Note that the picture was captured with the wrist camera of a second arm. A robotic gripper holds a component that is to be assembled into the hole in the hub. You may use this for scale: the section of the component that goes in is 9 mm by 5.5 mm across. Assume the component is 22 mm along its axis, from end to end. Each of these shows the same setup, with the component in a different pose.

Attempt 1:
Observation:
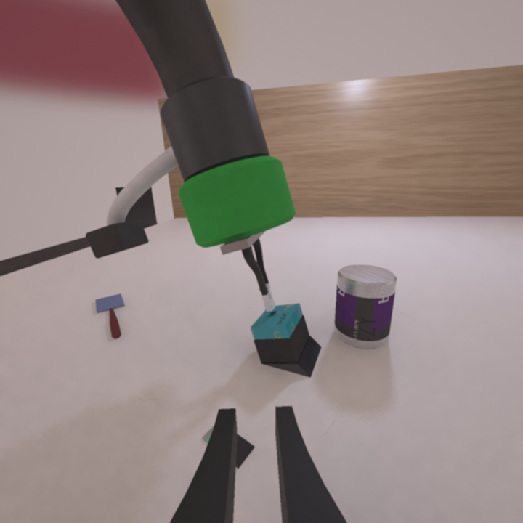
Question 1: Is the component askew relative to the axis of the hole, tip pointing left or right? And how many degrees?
0.1° left
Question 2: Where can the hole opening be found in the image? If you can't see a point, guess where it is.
(272, 313)

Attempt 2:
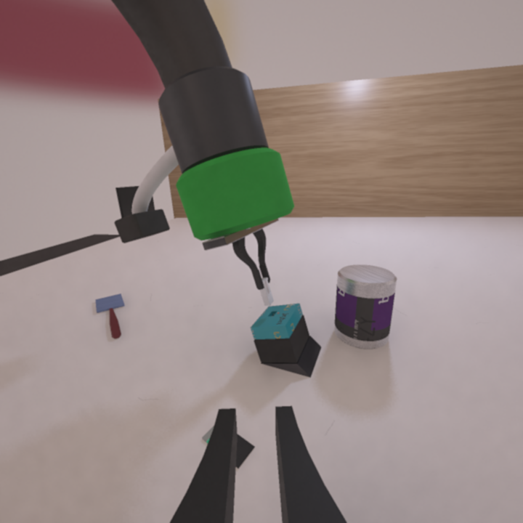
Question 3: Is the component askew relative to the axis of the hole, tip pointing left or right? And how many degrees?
0.0°
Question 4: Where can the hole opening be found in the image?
(272, 313)
